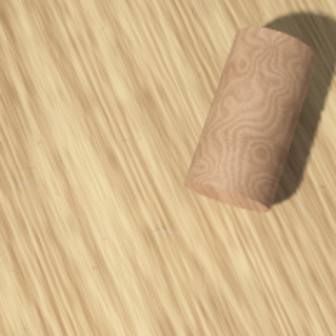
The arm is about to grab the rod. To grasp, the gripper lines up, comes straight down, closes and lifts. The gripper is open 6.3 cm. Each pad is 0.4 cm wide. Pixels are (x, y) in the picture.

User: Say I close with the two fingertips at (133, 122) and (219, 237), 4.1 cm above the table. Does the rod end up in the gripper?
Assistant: No
